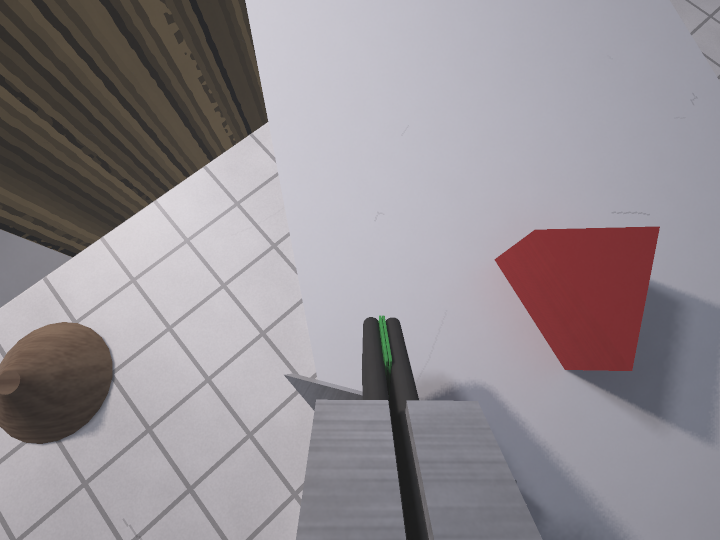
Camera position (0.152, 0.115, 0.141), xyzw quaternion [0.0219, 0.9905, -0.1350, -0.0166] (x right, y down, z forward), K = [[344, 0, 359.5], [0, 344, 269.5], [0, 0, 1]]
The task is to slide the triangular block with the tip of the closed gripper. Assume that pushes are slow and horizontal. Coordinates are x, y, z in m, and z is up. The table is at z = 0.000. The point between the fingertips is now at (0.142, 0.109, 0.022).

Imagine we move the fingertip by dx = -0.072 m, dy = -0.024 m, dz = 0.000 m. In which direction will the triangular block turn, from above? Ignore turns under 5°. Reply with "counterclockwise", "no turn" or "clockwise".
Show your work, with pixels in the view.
The push goes from (380, 345) to (571, 270).
In the view, it goes mostly right.
The center of mass is at (575, 284). Projected to the push's height, it's at (584, 280).
The push's line passes above the center of mass.
Pushing right, above the center of mass, turns it clockwise.
Answer: clockwise

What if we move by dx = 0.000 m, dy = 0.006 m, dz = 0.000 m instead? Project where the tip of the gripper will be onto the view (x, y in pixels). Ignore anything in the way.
(381, 363)

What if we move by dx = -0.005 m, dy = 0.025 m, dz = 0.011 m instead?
(406, 431)

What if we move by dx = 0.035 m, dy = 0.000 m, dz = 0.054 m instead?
(217, 337)
